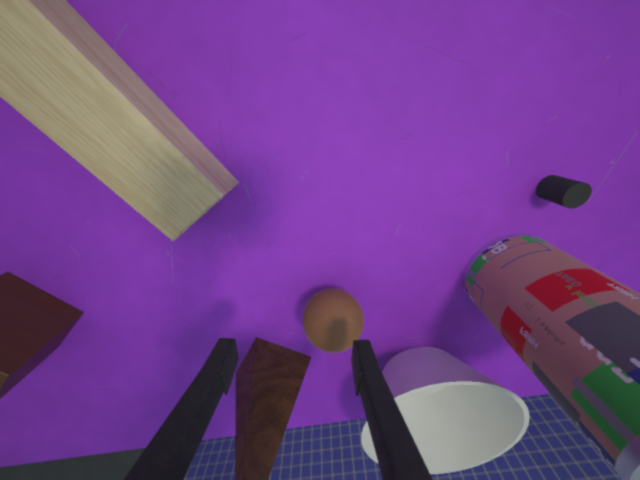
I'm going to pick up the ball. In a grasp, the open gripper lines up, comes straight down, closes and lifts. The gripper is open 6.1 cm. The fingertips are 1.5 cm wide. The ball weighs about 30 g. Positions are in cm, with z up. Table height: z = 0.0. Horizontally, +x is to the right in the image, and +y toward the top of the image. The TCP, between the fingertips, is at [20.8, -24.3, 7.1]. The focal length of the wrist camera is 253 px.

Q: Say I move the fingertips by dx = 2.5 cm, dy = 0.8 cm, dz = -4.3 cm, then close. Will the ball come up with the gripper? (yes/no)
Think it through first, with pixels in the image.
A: Open fingertips: [292, 287] and [382, 289]
Their height above the table: 2.9 cm
Way in: clear.
Between the pads: nothing. They close 0.3 cm to the side of it.
Answer: no
